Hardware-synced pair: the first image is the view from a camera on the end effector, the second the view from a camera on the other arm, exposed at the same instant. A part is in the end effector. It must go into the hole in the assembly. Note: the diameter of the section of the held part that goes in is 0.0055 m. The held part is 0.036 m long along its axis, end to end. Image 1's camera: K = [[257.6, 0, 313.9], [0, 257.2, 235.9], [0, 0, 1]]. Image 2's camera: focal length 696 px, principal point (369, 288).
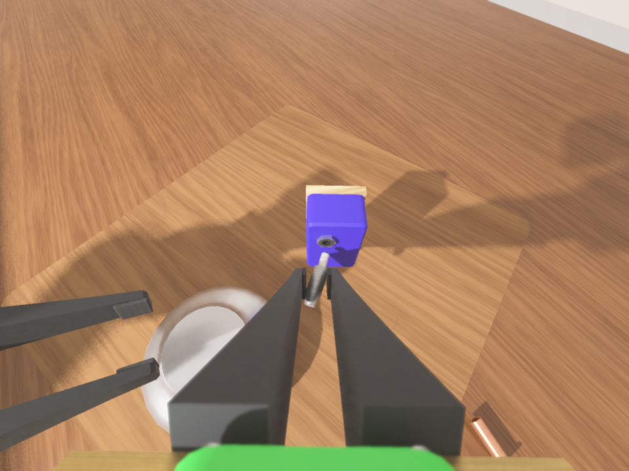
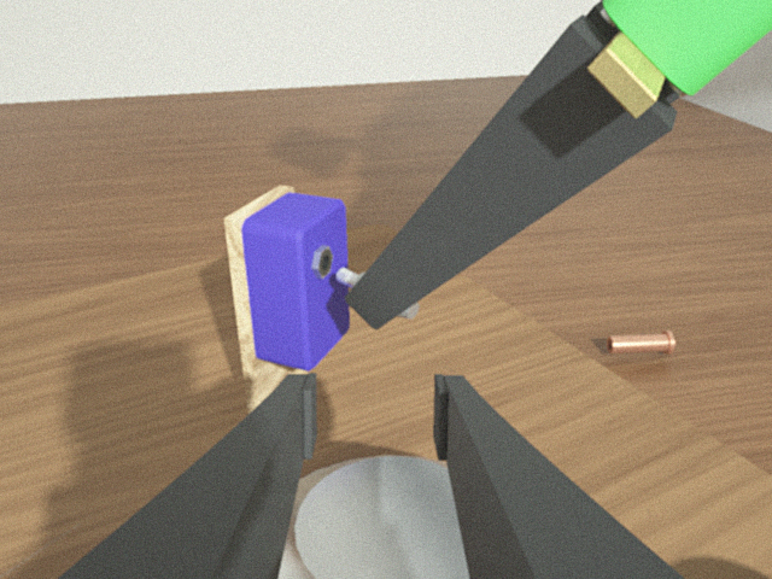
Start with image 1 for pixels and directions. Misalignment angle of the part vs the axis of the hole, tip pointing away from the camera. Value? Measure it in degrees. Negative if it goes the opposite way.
-5
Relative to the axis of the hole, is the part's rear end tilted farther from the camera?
yes
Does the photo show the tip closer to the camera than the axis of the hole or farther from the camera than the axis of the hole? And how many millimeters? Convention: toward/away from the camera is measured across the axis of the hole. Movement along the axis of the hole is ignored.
farther, 3.6 mm
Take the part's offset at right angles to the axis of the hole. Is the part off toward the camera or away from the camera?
away from the camera
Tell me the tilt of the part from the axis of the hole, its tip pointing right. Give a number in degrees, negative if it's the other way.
17
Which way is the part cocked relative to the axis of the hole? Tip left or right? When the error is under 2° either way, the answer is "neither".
right
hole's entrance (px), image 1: (326, 243)
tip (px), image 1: (325, 253)
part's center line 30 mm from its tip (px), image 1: (312, 296)
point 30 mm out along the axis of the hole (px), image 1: (327, 285)
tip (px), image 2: (339, 273)
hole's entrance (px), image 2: (325, 262)
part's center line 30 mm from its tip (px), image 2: (400, 304)
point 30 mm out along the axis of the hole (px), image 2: (398, 275)
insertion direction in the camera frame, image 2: [-0.91, -0.17, 0.38]
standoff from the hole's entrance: 6.0 mm
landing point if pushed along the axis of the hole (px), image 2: (325, 271)
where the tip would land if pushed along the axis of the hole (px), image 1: (325, 245)
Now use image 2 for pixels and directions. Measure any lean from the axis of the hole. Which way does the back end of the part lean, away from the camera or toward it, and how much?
Toward the camera, 12 degrees.
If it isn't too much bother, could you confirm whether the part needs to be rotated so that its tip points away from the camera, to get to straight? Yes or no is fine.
No
